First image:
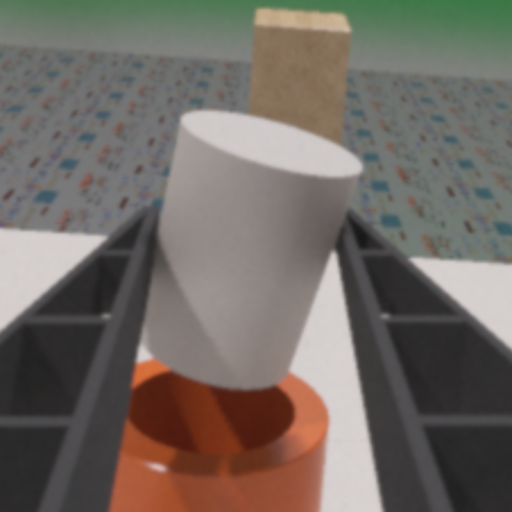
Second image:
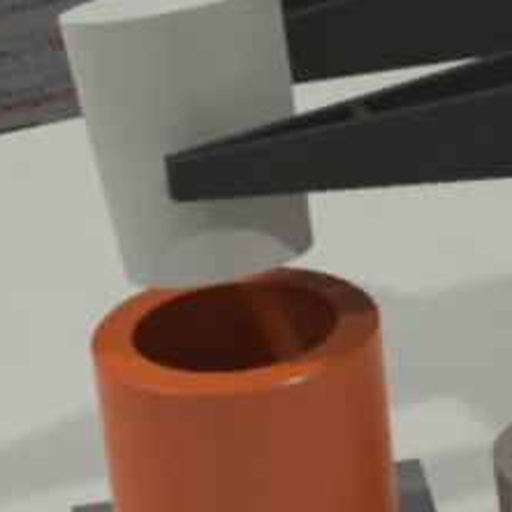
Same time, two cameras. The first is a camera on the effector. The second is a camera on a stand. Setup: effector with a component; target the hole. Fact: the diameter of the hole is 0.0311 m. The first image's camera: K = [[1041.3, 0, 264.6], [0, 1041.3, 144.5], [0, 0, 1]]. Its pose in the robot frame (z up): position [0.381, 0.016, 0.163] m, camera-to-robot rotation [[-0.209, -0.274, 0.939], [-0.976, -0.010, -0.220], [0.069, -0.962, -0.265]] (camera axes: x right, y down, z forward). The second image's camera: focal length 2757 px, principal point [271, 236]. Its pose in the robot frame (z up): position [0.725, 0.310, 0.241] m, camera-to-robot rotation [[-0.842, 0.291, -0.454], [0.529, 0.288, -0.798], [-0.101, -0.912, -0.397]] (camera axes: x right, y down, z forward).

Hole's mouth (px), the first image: [210, 406]
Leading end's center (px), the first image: [214, 348]
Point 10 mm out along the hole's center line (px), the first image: [213, 356]
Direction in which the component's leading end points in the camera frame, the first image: [-0.26, 0.94, 0.23]
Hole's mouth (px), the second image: [234, 326]
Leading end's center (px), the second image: [219, 259]
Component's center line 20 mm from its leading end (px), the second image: [193, 128]
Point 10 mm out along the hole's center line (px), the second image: [227, 265]
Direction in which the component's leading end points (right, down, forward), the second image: [0.19, 0.96, 0.23]
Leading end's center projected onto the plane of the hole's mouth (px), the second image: [227, 327]
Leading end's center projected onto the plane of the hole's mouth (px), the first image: [211, 403]
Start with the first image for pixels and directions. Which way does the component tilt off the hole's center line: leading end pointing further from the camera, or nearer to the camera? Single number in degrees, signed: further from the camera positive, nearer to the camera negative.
-1
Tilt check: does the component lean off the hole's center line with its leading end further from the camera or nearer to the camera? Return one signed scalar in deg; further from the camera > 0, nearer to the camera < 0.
-1
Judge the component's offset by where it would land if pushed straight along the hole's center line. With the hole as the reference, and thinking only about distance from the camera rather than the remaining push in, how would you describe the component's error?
Further from the camera than the target
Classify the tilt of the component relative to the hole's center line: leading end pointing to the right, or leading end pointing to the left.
Left
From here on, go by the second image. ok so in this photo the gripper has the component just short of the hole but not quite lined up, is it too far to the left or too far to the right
too far to the left
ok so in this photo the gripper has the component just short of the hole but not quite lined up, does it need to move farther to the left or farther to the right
farther to the right
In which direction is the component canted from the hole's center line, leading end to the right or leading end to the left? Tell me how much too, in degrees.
4 deg right
